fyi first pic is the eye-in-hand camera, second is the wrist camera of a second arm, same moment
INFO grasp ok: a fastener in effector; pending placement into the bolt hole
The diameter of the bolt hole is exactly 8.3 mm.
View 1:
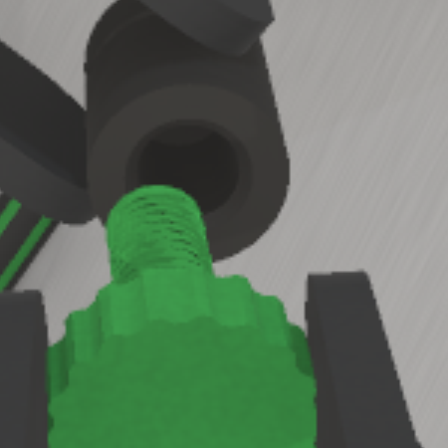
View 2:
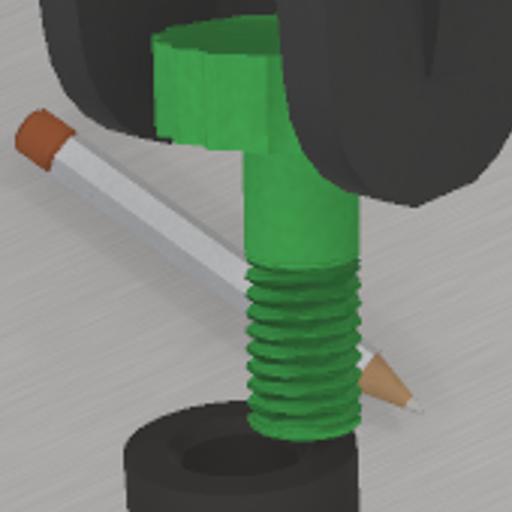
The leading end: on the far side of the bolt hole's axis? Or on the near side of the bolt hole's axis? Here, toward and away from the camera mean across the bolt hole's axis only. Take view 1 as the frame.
Far side
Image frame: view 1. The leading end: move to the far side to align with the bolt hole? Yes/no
No
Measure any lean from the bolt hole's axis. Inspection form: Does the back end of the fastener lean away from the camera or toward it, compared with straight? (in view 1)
The back end leans 4° away from the camera.
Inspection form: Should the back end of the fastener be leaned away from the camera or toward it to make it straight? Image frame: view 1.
The back end should be leaned 4° toward the camera.
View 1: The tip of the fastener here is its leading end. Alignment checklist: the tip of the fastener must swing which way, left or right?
right
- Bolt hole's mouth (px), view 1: [188, 177]
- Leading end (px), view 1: [154, 225]
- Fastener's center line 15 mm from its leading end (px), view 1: [170, 333]
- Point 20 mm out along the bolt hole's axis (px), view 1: [204, 303]
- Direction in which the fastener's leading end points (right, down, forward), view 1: [-0.08, -0.46, 0.88]
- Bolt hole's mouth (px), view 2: [239, 445]
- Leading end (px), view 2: [304, 423]
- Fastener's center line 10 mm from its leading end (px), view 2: [302, 282]
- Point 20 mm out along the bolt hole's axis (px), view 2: [223, 164]
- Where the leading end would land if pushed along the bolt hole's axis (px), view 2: [305, 440]
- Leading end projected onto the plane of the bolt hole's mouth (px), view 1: [154, 218]
